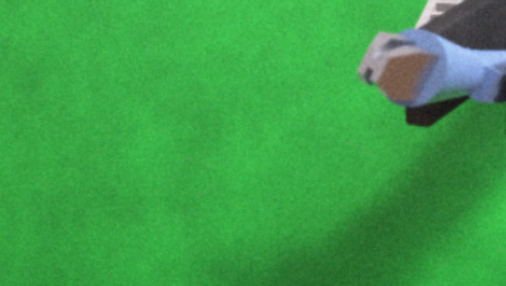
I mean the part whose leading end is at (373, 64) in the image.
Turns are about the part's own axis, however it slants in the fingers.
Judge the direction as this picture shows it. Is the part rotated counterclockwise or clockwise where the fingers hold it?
Clockwise
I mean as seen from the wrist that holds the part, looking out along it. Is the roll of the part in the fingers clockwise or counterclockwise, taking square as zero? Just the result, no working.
Counterclockwise
